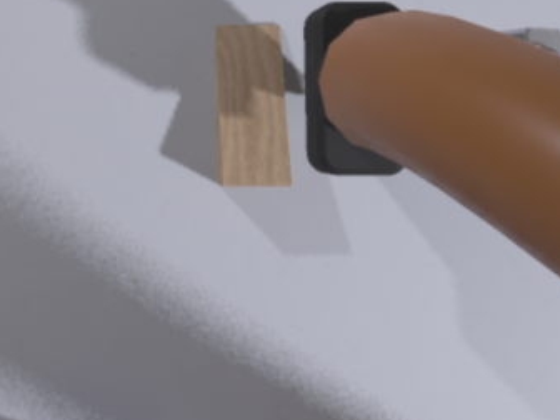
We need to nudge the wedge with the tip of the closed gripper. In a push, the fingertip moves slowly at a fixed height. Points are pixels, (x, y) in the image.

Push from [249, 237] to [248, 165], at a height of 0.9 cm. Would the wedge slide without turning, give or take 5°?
Yes.
